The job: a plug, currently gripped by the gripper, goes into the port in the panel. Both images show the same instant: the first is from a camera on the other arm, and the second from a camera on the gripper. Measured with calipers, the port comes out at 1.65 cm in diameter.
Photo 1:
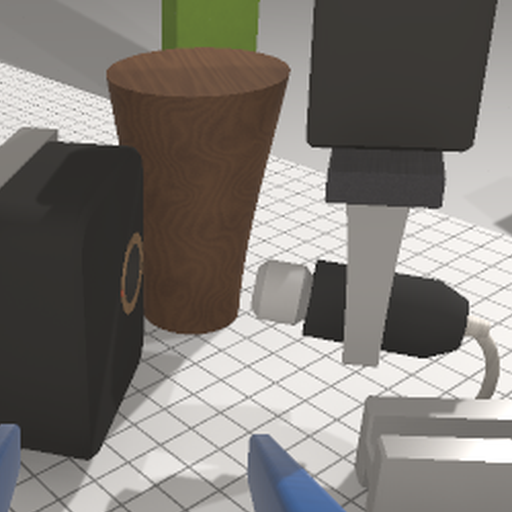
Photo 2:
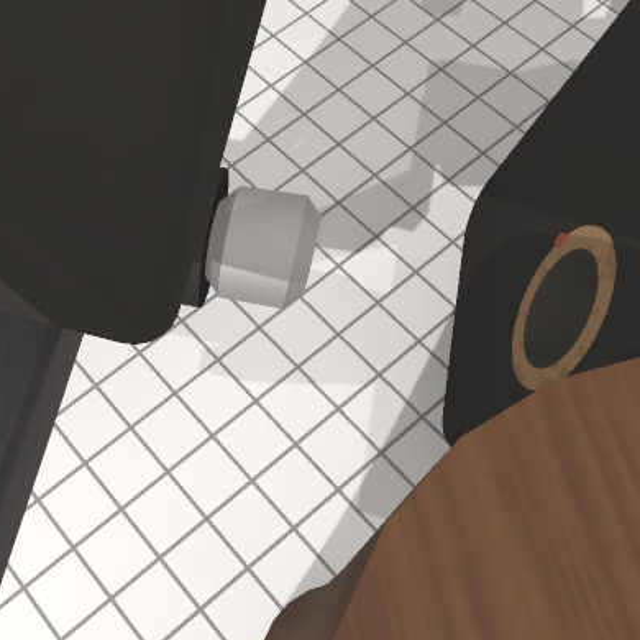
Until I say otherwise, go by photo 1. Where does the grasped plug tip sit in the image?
(254, 287)
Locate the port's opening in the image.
(132, 273)
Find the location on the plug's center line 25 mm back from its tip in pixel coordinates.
(353, 305)
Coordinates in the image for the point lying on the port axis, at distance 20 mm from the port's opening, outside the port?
(205, 281)
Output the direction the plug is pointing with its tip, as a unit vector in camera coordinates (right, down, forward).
[-0.95, -0.19, 0.26]
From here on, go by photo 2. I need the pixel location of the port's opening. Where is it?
(557, 309)
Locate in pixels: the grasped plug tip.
(311, 256)
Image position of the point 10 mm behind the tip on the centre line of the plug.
(241, 244)
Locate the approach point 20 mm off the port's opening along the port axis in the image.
(406, 276)
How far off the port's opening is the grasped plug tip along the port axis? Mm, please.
33.1 mm
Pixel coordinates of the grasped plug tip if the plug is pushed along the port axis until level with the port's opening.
(557, 309)
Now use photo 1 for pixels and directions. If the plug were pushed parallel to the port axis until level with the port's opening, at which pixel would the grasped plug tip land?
(132, 273)
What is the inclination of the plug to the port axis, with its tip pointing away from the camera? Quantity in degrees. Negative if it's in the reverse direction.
-3
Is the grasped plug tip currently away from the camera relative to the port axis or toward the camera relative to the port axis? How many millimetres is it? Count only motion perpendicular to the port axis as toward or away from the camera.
0.0 mm
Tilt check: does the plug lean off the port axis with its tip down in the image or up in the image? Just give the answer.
up
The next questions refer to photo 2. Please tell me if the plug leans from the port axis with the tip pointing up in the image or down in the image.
up
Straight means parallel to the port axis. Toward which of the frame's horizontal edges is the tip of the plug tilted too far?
Toward the top edge
